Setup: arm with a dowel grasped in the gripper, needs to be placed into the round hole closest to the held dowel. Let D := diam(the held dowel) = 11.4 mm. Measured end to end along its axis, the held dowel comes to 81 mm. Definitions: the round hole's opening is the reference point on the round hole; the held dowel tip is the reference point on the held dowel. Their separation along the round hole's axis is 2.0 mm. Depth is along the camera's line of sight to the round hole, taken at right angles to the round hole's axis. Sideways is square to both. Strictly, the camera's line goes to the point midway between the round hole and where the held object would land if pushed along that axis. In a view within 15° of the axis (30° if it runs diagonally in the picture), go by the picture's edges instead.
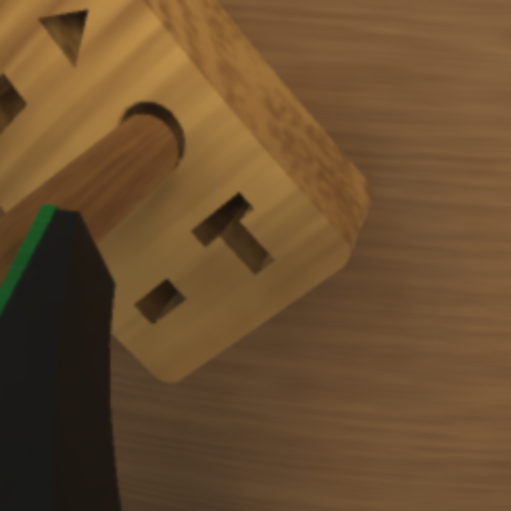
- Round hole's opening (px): (150, 138)
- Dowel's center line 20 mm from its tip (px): (95, 192)
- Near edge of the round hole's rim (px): (174, 118)
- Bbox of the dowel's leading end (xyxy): [124, 117, 175, 171]
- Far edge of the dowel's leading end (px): (132, 160)
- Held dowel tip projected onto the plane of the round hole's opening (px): (154, 141)
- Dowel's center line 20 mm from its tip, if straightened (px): (95, 192)
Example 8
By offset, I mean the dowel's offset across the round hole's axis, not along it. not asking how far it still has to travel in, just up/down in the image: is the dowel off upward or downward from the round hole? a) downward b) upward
a
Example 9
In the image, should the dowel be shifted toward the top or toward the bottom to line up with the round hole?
Toward the top
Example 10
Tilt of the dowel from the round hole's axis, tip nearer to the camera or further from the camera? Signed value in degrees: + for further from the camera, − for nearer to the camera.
0
